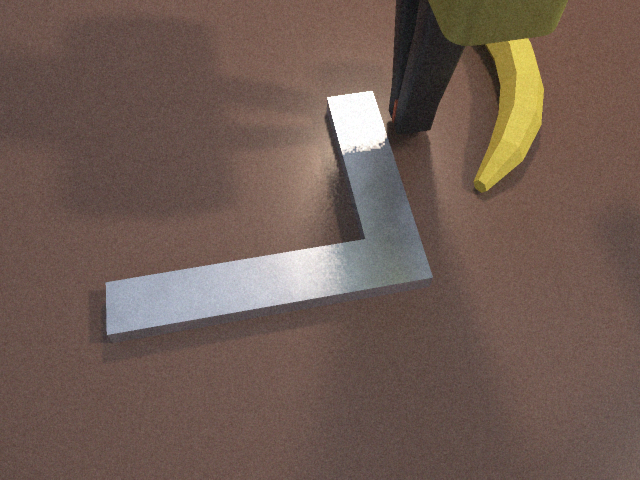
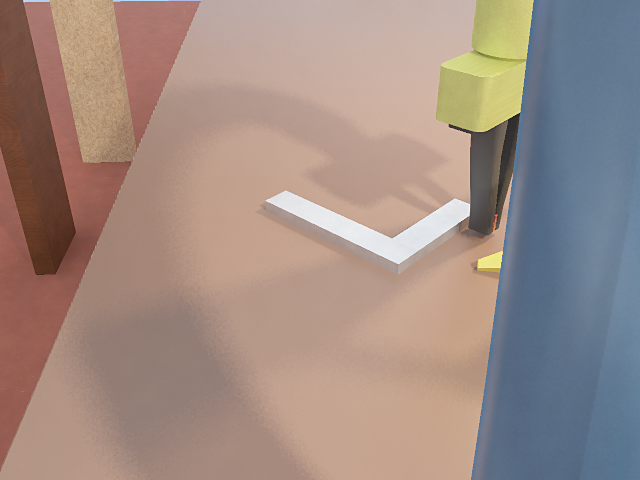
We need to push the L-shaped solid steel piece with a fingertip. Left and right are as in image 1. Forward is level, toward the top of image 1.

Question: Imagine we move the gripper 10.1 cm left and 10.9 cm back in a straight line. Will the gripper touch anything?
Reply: Yes
